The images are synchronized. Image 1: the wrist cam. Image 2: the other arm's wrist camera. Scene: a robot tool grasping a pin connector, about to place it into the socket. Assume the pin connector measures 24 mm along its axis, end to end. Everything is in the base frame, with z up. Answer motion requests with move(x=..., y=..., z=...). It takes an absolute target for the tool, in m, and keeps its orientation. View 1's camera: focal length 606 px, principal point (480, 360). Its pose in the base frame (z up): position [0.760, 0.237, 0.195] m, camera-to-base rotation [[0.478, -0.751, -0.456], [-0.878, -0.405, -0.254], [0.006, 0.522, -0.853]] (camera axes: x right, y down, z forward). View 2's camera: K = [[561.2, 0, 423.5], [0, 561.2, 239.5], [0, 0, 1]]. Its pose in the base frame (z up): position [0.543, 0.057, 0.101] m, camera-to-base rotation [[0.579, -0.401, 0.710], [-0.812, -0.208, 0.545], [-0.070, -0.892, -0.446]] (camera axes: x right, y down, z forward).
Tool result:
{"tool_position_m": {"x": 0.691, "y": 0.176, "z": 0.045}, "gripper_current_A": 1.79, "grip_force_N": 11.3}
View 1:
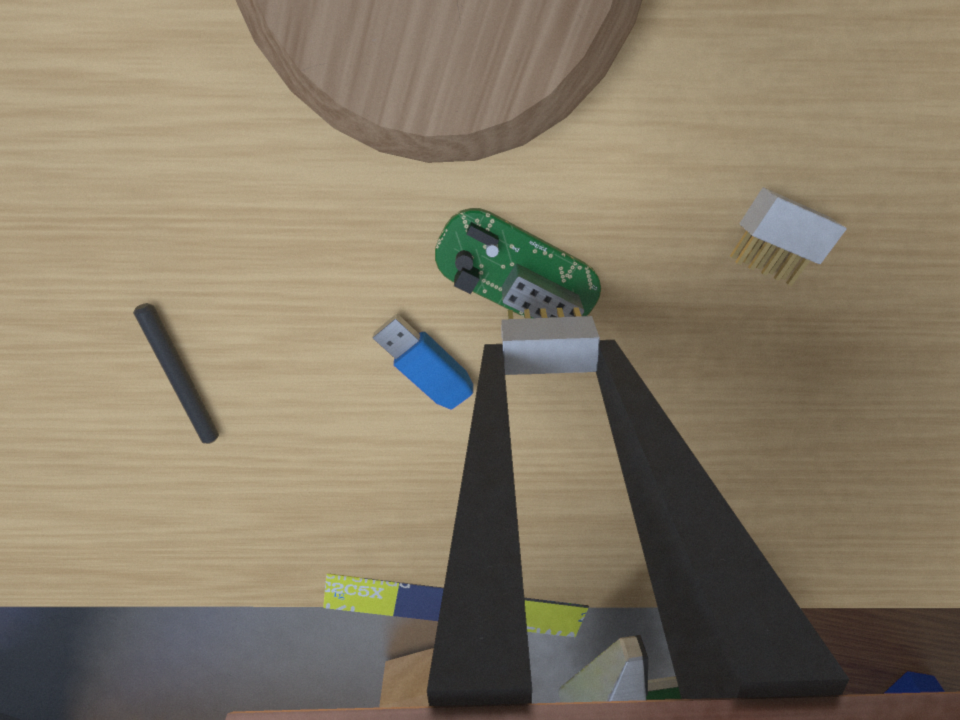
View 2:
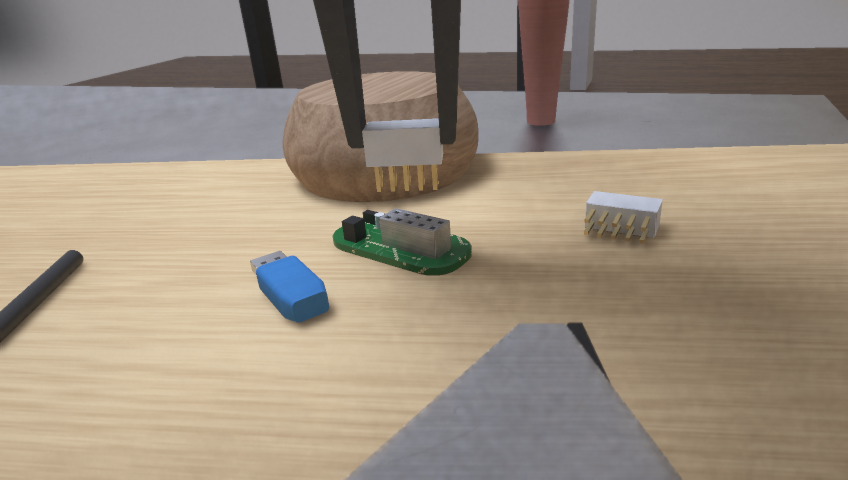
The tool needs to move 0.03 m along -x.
move(x=0.661, y=0.176, z=0.045)

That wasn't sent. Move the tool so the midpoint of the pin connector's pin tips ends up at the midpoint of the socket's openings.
move(x=0.690, y=0.174, z=0.033)
